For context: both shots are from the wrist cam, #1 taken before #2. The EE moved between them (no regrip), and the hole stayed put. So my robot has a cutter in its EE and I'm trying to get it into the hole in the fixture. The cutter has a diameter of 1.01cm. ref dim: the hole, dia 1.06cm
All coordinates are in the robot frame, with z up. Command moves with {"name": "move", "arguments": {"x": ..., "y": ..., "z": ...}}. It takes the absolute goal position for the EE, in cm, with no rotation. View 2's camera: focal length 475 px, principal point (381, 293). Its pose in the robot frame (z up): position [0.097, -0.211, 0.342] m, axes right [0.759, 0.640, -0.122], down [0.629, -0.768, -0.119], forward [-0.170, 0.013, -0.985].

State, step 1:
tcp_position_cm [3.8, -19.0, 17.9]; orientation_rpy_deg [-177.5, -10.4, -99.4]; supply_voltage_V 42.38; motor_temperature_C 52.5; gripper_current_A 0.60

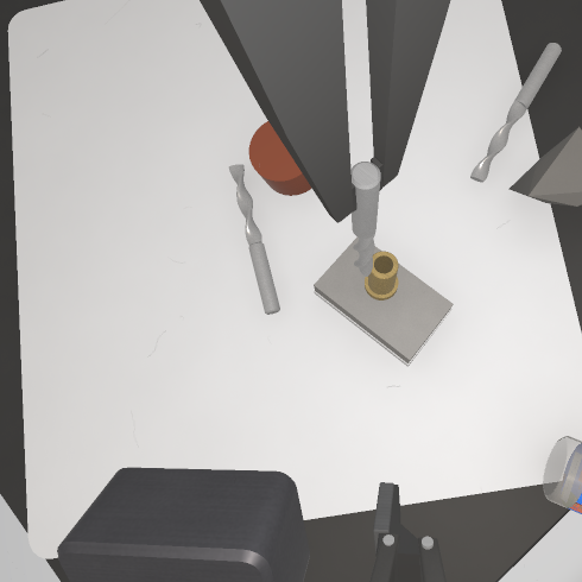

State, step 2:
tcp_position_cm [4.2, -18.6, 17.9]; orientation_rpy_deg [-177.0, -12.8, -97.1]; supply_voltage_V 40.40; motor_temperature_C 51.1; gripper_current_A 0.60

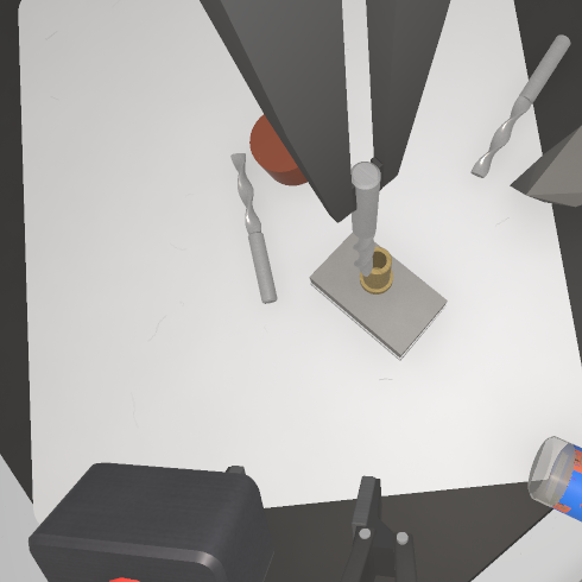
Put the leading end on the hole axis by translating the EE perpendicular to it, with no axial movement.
{"name": "move", "arguments": {"x": 4.4, "y": -17.7, "z": 17.7}}
